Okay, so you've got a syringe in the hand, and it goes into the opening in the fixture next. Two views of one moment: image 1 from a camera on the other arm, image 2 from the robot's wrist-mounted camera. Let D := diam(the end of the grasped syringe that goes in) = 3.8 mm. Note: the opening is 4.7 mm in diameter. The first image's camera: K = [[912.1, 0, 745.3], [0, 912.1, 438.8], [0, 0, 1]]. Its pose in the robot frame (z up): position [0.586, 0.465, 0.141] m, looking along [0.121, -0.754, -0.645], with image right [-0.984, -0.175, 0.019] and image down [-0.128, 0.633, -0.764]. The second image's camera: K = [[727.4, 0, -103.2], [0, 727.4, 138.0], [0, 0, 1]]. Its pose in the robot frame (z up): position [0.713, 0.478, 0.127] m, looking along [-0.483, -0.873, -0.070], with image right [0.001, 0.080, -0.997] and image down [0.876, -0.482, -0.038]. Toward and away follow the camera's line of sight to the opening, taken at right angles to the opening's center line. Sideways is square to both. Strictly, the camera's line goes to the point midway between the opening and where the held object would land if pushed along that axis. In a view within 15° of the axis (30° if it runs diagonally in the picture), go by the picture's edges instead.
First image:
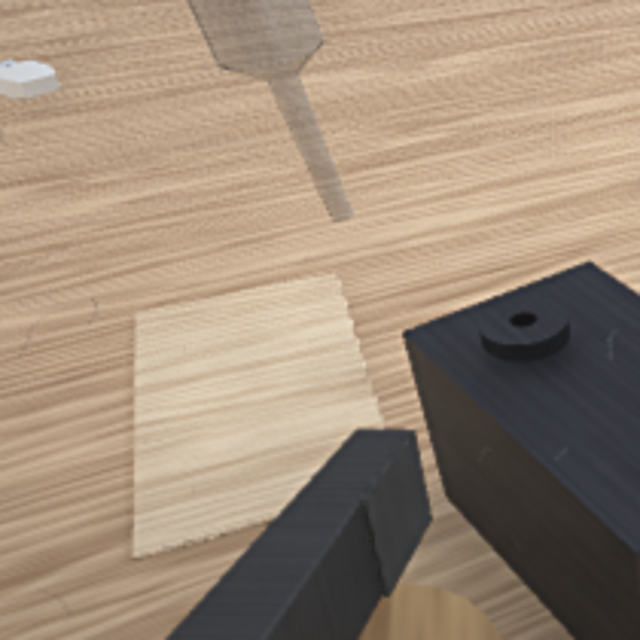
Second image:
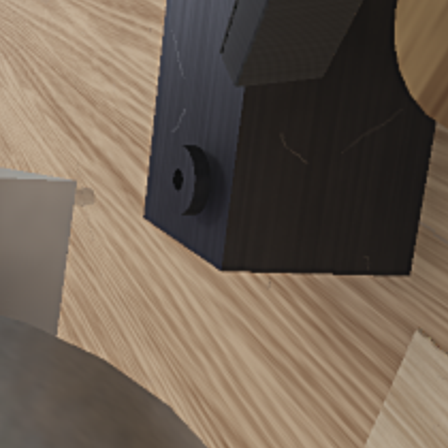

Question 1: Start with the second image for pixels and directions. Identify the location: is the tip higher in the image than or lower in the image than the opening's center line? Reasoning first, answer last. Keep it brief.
Tip at (91, 196), opening at (178, 179)
Gap along the axis ≈ 27.4 mm
Pushed straight in, it lands at (239, 201)
Its miss has a component of 19.1 px down in the image
Scale that way ≈ 5.05 px/mm
Offset = 19.1 / 5.05 = 3.8 mm
Answer: lower

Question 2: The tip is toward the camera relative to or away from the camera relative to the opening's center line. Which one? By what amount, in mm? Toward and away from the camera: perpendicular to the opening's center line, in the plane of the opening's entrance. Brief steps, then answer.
The second image: tip at (91, 196), opening at (178, 179)
The first image: tip at (342, 216), opening at (523, 319)
Let g be the gap along the axis, d the offset away from the second image's camera, and s the offset downward in the second image
s ≈ 3.8 mm
In the second image it looks 14.4 mm out along the axis: 0.9 g + 0.43 d - 0.01 s = 14.4
In the first image it looks -21.4 mm across the axis (right is positive): 0.78 d - 0.63 s = -21.4
Solving: g = 27.7 mm, d = -24.4 mm
Answer: toward, 24.4 mm
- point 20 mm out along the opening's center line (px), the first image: (505, 210)
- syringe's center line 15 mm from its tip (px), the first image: (295, 107)
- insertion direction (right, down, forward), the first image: [-0.02, 0.76, 0.65]
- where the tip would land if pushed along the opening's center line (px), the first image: (389, 379)
